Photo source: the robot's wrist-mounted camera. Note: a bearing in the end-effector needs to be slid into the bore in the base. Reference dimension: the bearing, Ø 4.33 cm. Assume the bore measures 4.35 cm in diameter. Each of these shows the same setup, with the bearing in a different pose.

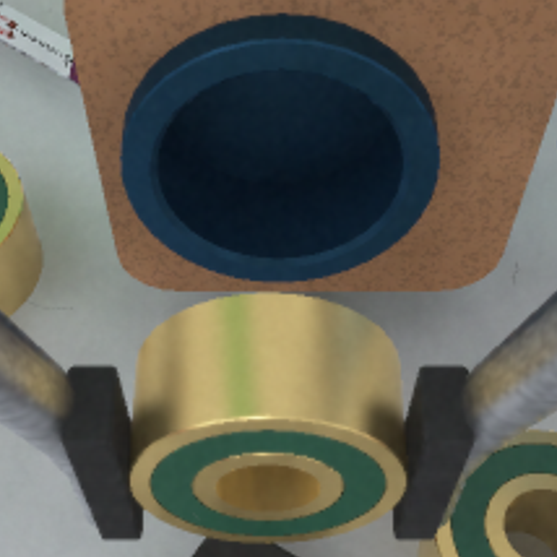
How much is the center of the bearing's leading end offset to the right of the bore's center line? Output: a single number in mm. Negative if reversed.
-2.2
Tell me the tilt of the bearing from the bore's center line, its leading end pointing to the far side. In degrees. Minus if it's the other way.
0
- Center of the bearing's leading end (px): (268, 376)
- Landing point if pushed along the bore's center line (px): (268, 199)

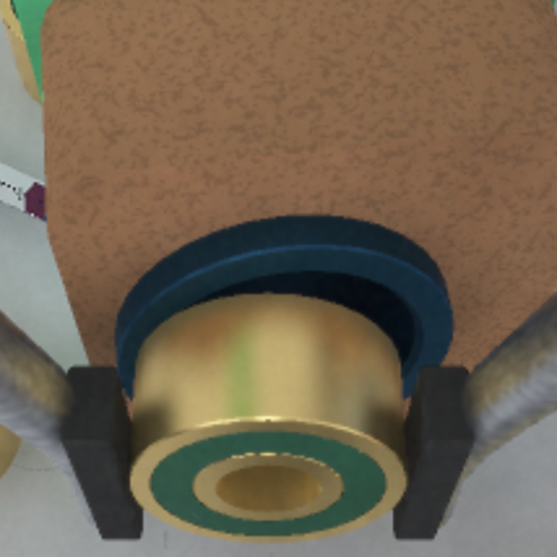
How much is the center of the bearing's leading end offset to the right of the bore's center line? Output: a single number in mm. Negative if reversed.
-3.4
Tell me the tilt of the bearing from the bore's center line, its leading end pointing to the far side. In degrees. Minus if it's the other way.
1
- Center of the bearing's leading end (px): (268, 377)
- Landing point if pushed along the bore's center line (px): (266, 363)

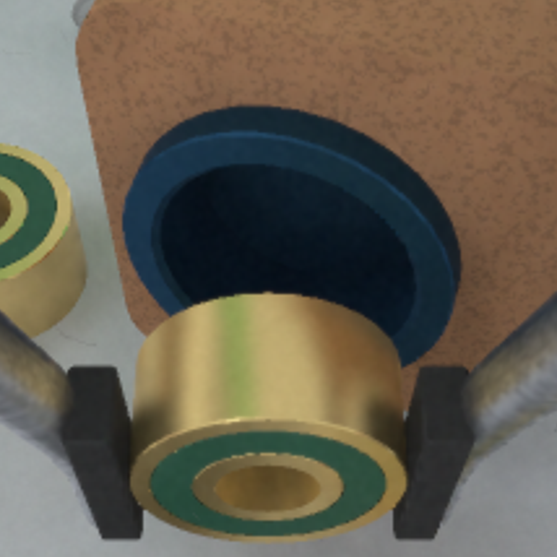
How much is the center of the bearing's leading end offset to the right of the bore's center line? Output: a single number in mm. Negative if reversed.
3.1
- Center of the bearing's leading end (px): (268, 377)
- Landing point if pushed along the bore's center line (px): (291, 309)

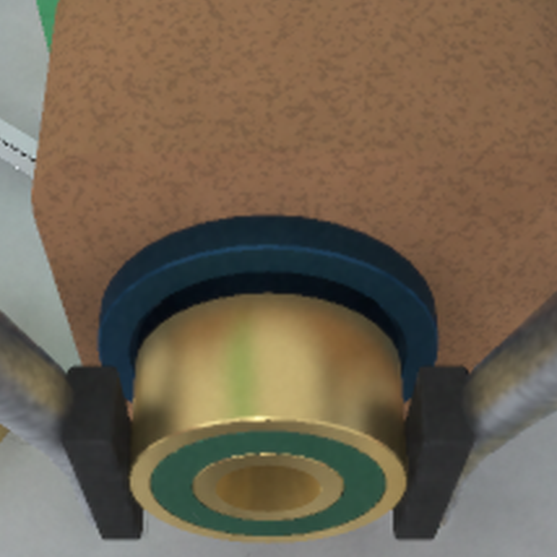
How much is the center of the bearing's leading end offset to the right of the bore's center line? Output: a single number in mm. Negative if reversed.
0.0
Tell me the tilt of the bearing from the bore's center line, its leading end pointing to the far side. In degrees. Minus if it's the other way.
0
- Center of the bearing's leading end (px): (268, 377)
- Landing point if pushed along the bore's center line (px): (268, 362)

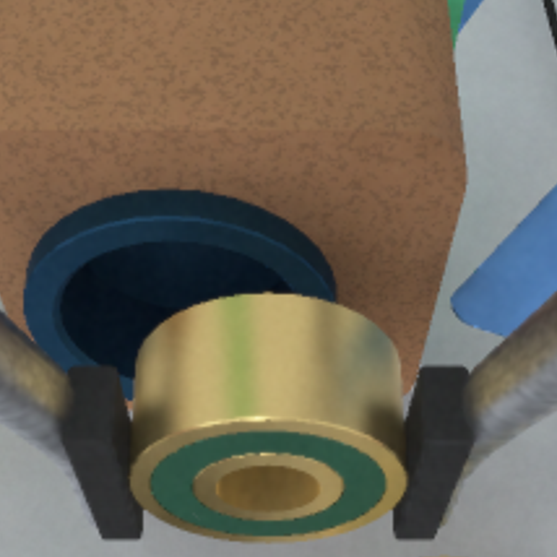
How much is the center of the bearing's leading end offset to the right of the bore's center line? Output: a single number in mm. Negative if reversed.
14.9
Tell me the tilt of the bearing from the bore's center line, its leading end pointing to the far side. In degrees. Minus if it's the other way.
0
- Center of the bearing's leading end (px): (268, 377)
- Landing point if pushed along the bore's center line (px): (268, 299)

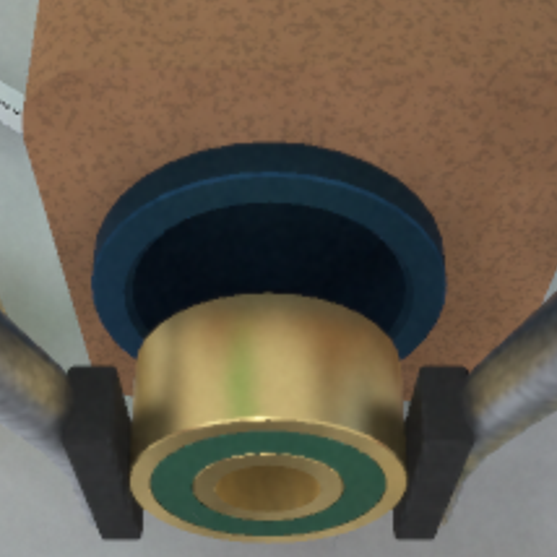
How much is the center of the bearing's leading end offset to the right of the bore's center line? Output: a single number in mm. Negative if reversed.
-0.2
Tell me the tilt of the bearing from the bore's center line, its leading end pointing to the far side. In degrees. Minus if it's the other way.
0
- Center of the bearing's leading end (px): (268, 377)
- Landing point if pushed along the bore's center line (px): (268, 338)

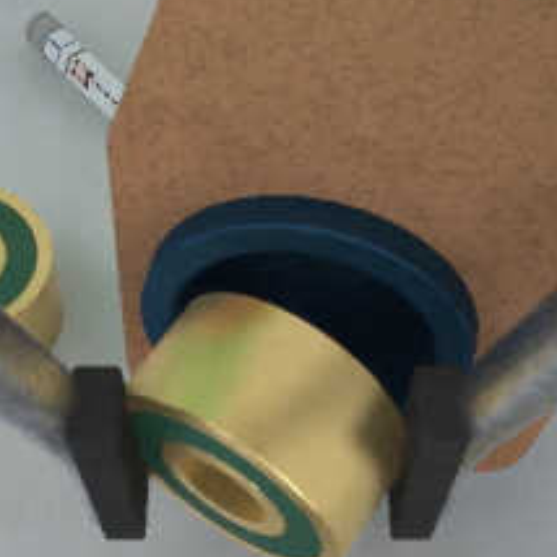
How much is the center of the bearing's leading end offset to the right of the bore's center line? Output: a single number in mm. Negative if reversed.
0.1
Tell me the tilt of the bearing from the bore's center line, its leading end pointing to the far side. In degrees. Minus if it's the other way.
-6
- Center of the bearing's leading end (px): (293, 391)
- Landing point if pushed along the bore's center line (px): (303, 349)

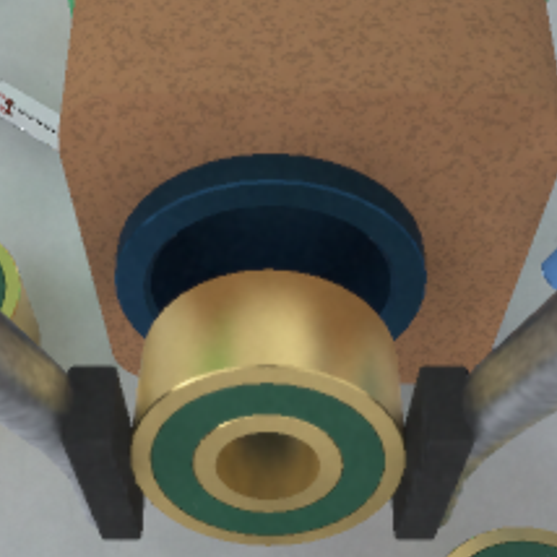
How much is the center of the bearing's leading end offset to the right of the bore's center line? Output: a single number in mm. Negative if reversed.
-0.2
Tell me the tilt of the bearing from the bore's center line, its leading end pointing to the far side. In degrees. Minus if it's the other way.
12
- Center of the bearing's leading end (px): (269, 374)
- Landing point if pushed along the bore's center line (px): (269, 285)
